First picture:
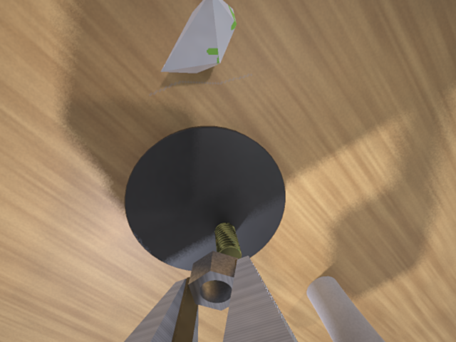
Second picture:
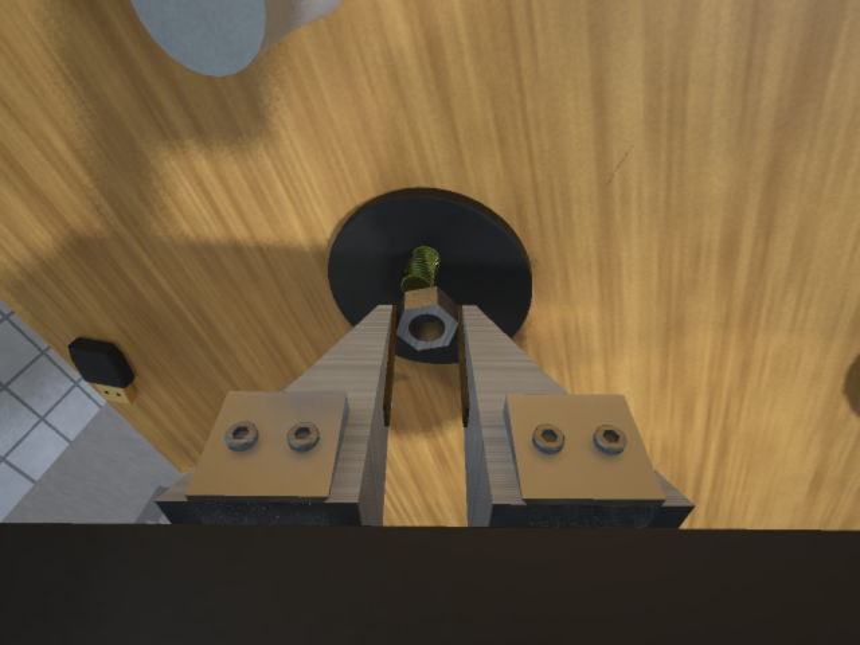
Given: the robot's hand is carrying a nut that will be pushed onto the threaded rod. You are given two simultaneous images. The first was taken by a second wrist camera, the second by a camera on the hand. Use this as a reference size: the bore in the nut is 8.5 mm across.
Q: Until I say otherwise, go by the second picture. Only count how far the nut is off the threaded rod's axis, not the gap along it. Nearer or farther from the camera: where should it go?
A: nearer

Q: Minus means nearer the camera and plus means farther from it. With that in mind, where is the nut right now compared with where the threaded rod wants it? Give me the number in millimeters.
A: +1.3 mm

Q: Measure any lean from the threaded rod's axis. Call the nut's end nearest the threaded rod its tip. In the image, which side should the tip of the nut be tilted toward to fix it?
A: Right

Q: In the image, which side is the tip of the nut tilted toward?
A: Left

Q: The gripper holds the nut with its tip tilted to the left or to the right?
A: The tip is tilted to the left.

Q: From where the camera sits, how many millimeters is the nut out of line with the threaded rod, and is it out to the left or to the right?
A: 3.9 mm, to the right
